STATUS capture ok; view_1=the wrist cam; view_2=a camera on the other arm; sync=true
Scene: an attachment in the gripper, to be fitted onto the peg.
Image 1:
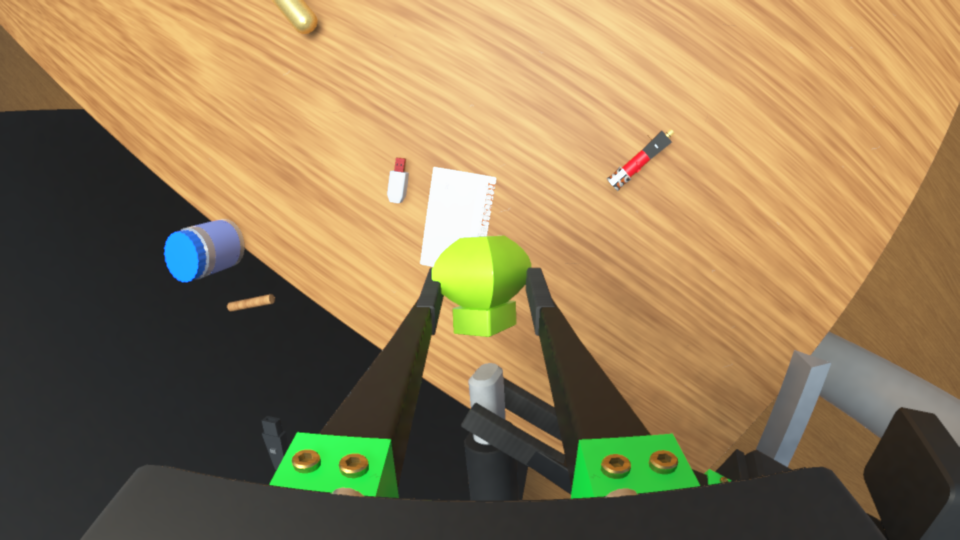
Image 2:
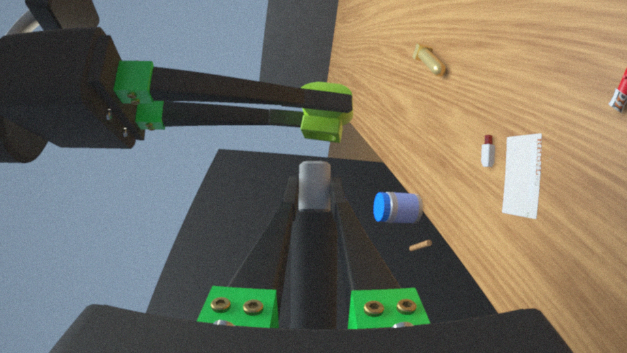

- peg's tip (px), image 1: (485, 371)
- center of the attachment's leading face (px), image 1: (486, 329)
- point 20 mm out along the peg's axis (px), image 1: (481, 321)
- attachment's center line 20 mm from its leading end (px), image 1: (484, 273)
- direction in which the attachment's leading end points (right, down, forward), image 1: [0.04, 1.00, 0.09]
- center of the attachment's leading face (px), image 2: (320, 136)
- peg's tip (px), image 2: (315, 162)
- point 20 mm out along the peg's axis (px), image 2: (315, 129)
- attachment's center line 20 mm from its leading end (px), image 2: (326, 105)
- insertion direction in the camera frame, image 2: [-0.01, 0.98, -0.20]
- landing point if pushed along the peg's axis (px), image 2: (320, 162)
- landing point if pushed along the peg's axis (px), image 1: (488, 367)
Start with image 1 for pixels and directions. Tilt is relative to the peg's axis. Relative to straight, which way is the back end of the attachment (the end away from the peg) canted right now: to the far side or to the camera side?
Far side
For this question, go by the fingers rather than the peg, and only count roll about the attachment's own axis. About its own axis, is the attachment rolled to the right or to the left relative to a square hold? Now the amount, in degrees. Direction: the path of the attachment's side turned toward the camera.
left, 28°
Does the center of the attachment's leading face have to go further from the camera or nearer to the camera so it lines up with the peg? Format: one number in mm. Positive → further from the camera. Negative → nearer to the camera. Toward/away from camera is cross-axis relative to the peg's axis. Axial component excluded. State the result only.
-2.9
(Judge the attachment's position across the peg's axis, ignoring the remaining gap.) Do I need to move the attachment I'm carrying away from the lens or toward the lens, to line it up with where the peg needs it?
I need to move it toward the lens.
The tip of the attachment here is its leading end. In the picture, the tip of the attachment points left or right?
left
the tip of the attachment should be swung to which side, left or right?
right
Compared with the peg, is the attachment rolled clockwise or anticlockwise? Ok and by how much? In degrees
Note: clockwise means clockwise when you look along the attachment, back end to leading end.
clockwise, 8°
